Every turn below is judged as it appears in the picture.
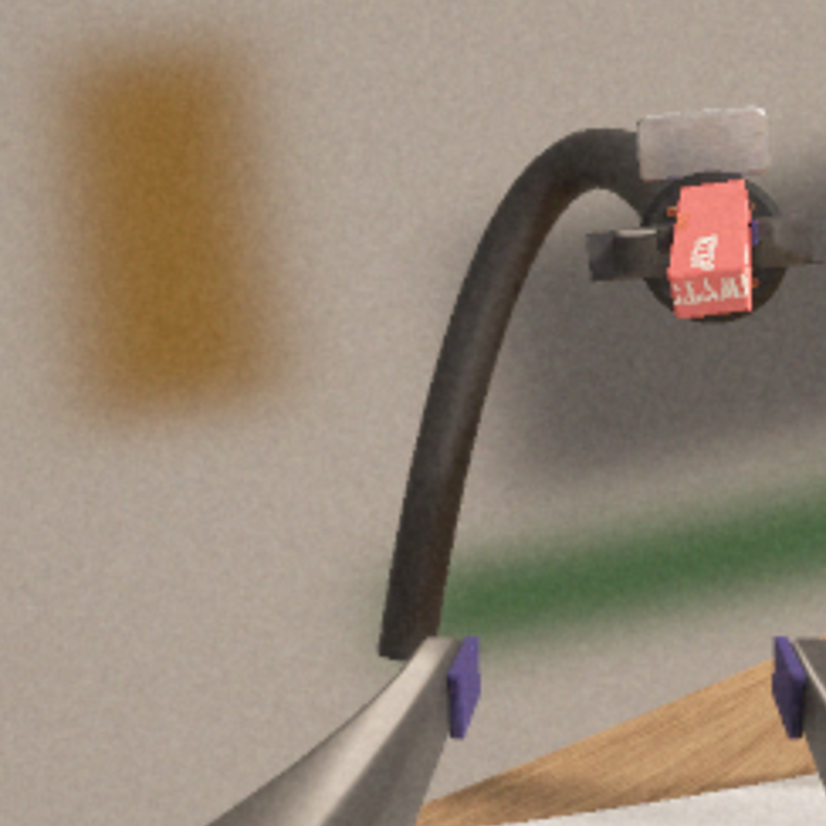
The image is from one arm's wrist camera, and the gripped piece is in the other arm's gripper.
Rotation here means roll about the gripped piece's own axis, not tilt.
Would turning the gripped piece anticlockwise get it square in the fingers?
no
